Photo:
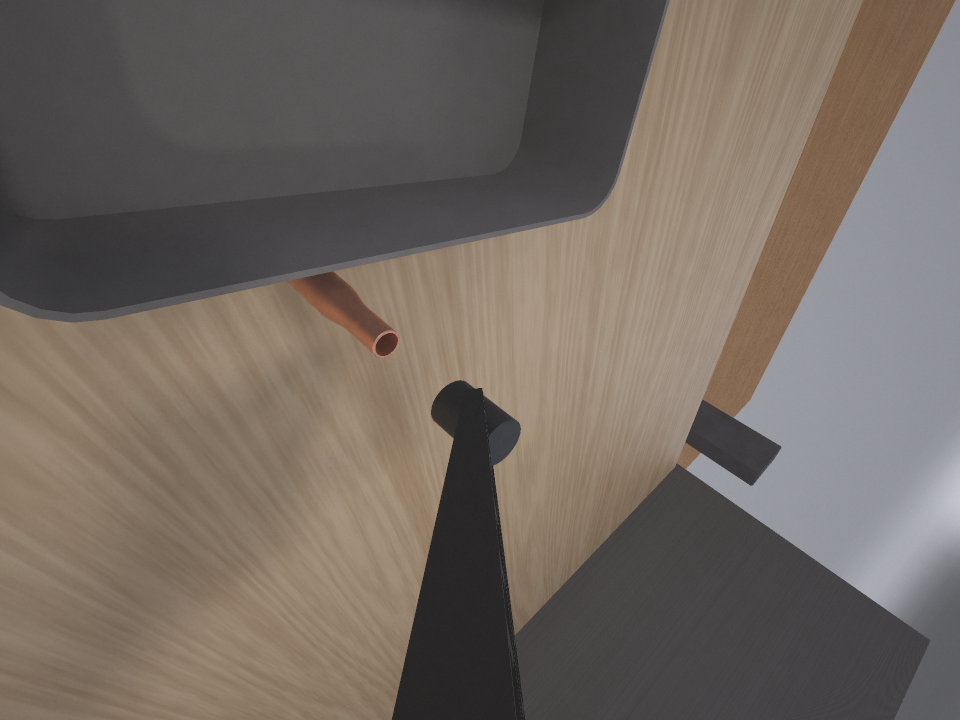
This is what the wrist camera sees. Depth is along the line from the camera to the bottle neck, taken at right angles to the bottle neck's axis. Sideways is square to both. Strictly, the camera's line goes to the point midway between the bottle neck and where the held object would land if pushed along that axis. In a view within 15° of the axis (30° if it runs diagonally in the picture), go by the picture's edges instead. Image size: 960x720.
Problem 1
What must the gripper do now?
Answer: Swing the held lid's rear end 3° away from the viewer, pivoting on its leading end. Then guide it straight on.
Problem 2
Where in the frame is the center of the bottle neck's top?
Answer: (386, 344)
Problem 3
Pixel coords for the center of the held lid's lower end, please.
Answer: (450, 401)
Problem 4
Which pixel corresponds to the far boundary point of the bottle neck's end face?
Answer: (394, 351)
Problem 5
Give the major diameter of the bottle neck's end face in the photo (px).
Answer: 32
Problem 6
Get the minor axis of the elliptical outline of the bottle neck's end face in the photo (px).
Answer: 22
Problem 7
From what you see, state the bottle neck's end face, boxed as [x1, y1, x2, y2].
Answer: [372, 330, 400, 358]
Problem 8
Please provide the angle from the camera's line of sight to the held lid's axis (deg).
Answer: 54
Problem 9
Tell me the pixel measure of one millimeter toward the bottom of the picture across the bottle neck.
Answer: 3.2
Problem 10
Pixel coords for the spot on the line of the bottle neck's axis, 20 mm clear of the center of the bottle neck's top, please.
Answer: (424, 377)
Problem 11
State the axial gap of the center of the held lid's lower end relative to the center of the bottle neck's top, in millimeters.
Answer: 32.7
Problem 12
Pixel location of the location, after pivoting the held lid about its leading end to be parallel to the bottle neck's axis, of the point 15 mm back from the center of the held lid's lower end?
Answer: (487, 433)
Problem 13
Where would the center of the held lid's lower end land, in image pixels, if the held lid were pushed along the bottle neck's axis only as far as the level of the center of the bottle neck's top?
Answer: (385, 344)
